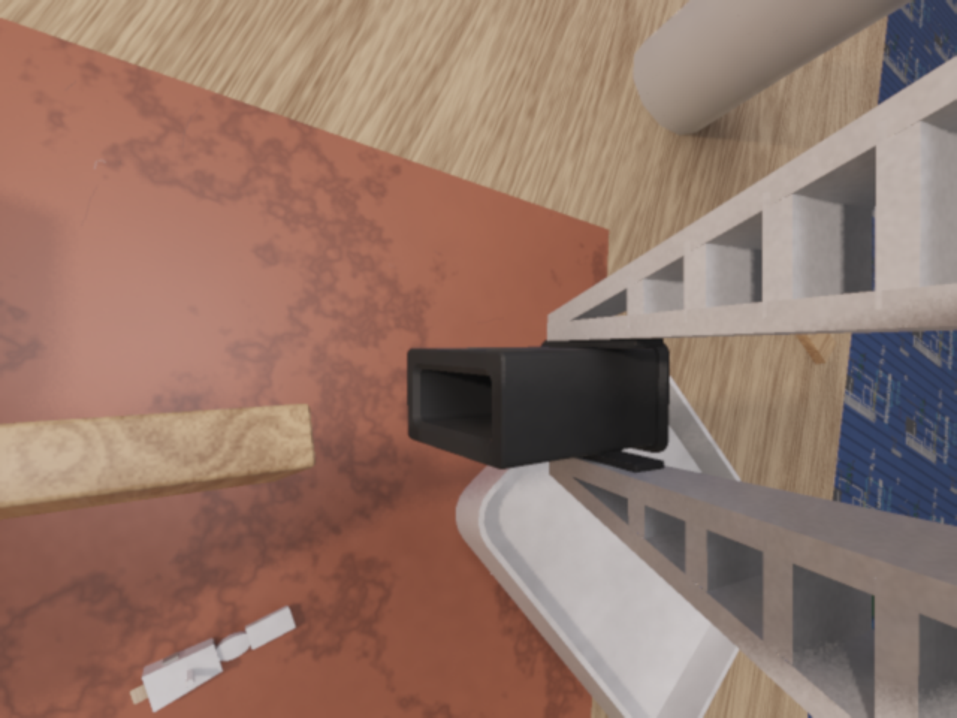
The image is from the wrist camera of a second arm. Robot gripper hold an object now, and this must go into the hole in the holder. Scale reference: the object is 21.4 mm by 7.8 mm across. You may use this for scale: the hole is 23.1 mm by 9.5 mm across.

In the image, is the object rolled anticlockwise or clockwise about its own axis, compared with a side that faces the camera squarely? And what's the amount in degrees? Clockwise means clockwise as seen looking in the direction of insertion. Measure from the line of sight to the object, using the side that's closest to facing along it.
anticlockwise, 6.2°
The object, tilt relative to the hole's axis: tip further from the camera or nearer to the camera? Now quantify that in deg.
0.0°
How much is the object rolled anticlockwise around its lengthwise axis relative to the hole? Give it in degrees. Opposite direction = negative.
+17.1
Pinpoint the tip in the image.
[291, 446]
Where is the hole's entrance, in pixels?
[447, 401]
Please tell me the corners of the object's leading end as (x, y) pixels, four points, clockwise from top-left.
[271, 430], [310, 402], [316, 466], [275, 481]
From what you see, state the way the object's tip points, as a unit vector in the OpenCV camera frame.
[0.83, -0.02, 0.55]
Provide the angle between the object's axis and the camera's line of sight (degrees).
75.8°
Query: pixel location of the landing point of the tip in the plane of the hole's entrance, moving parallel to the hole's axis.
[448, 429]
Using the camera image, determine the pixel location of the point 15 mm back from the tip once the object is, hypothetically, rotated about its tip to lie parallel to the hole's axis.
[165, 459]
